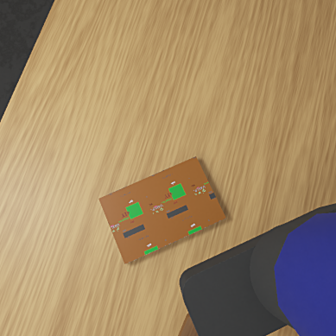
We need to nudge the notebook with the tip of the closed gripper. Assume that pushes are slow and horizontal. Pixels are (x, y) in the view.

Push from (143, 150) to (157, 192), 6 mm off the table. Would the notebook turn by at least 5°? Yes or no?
No

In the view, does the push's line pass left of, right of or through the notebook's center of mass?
Through it

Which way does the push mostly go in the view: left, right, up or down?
down
